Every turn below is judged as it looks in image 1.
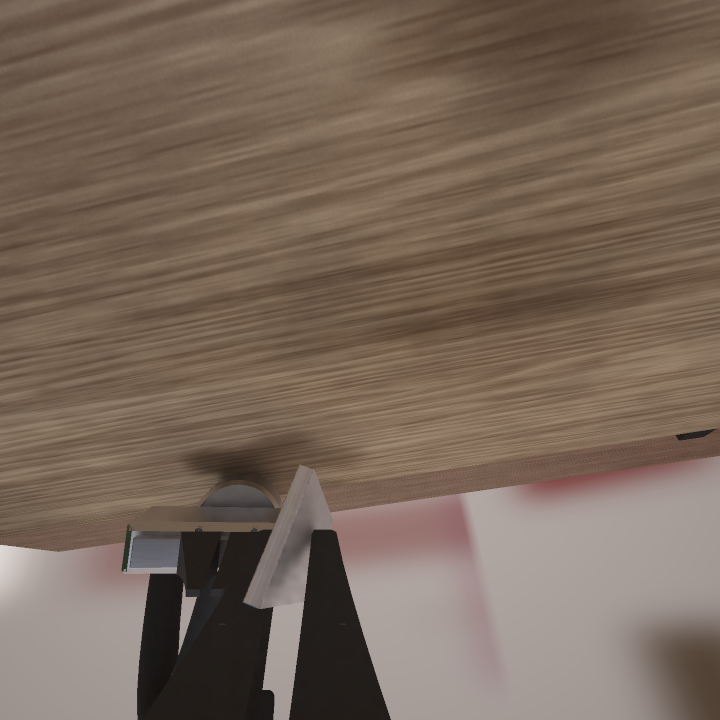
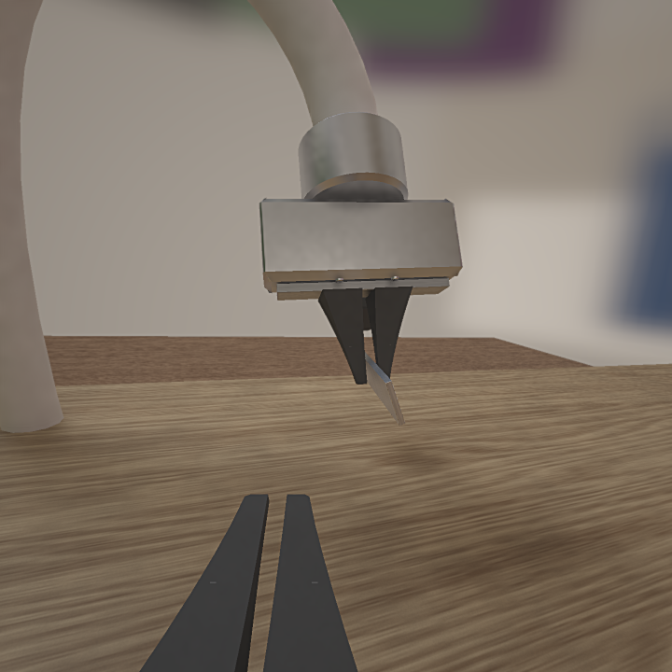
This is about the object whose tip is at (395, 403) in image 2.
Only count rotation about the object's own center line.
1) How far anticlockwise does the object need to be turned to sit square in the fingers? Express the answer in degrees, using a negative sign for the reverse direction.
+18
